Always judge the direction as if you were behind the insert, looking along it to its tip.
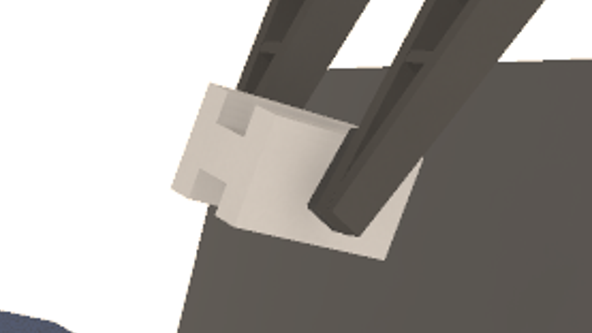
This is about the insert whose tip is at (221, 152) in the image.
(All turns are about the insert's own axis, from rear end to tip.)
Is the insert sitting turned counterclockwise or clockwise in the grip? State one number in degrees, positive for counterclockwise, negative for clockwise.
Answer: +13.0
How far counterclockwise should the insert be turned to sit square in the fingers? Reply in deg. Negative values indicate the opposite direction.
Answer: -13.0
